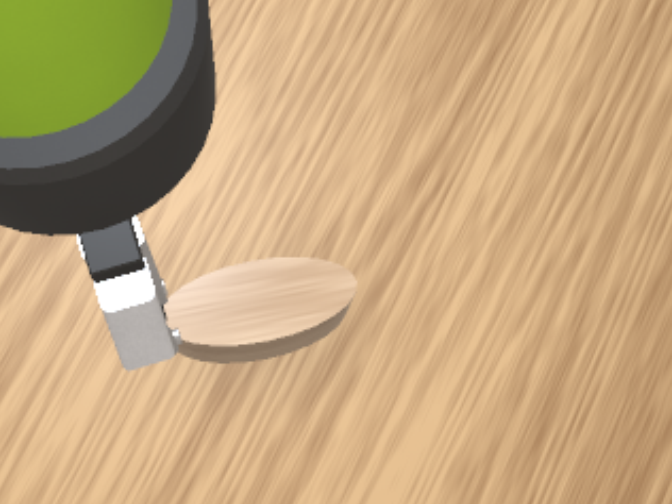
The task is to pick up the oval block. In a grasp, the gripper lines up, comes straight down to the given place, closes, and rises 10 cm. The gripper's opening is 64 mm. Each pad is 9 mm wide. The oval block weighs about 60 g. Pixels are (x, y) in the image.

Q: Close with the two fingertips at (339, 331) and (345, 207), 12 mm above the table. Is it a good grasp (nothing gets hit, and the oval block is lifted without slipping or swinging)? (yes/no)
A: no
